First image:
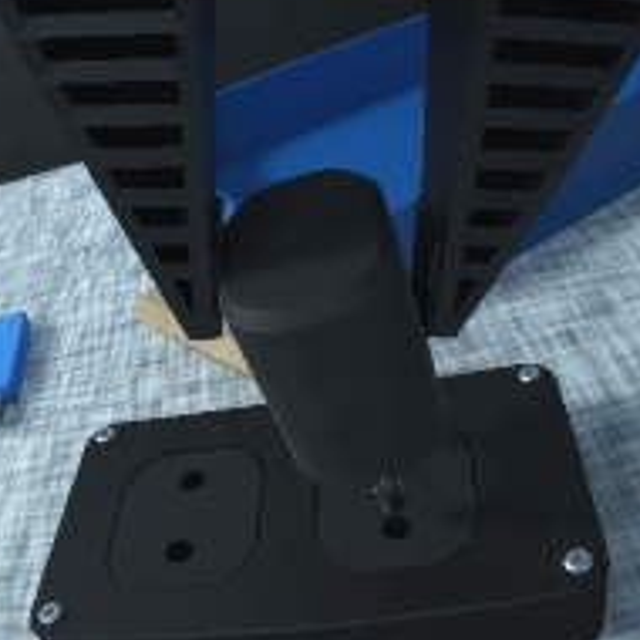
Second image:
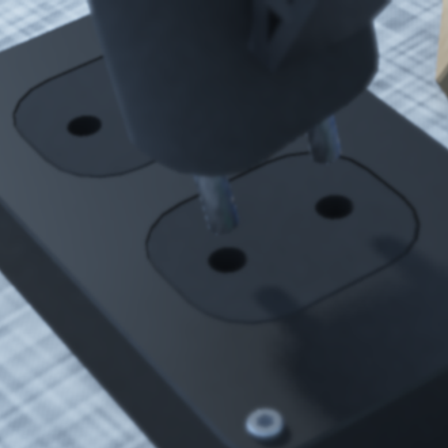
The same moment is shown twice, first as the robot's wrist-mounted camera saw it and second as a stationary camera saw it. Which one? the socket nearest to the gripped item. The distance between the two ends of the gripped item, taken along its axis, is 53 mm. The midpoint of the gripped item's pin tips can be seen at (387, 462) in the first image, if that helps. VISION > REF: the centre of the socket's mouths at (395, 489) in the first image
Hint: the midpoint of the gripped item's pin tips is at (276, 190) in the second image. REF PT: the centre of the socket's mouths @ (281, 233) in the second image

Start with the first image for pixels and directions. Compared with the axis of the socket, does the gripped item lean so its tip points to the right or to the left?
Right

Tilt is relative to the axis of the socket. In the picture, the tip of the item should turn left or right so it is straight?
left

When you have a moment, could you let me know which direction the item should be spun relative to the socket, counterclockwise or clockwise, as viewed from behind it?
Clockwise

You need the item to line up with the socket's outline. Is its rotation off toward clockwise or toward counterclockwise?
It's off toward counterclockwise.

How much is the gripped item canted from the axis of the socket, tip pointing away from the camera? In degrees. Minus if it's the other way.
+6.4

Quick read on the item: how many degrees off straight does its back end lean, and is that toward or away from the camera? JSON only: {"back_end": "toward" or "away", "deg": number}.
{"back_end": "toward", "deg": 6.4}

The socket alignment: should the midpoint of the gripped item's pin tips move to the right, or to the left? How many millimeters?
Right, 0.3 mm
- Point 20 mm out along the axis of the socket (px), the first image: (378, 411)
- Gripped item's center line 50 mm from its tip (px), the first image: (305, 249)
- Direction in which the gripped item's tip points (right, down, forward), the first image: [0.32, 0.75, 0.58]
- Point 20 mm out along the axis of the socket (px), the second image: (276, 121)
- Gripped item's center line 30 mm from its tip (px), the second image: (233, 13)
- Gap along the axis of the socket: 8.0 mm
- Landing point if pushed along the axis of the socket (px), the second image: (278, 233)
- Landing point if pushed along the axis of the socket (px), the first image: (394, 491)
